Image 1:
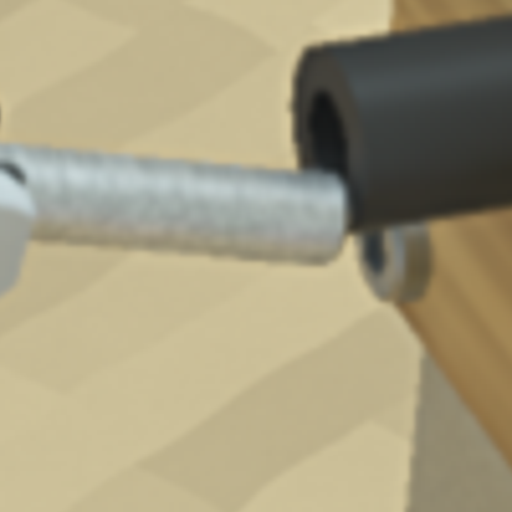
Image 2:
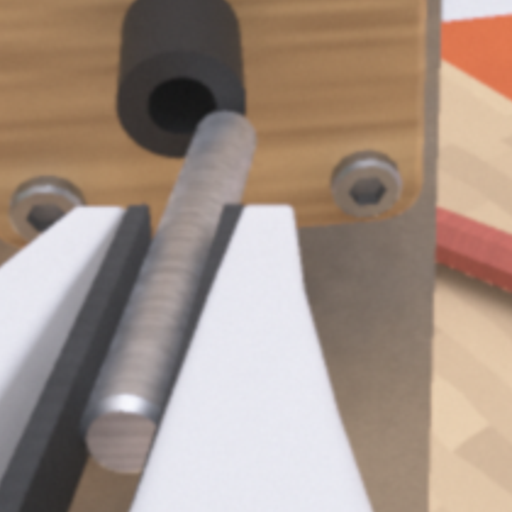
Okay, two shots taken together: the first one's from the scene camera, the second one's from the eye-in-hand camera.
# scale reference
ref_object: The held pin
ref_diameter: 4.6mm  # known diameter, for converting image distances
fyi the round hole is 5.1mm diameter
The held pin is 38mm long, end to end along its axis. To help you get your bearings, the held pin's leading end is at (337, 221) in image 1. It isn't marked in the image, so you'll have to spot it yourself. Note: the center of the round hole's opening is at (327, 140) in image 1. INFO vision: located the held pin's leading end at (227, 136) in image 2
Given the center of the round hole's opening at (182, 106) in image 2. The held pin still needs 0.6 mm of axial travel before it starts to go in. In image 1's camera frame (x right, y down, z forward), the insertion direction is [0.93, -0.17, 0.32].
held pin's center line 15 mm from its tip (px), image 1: (47, 194)
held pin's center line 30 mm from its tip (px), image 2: (153, 353)
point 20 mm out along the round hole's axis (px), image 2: (183, 276)
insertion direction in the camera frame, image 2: [-0.18, -0.54, 0.82]
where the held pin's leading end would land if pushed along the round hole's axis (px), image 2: (226, 132)
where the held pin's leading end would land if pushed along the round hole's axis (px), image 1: (348, 219)
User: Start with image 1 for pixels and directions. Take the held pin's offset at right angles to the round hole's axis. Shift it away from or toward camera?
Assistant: Away
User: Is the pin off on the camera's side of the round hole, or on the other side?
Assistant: the camera's side
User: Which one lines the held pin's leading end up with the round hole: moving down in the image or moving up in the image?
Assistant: up
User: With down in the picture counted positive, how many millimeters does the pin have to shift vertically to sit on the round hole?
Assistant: -4.0 mm
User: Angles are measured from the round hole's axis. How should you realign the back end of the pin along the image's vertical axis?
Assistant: Tilt it down
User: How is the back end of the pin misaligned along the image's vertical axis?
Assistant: Tilted up
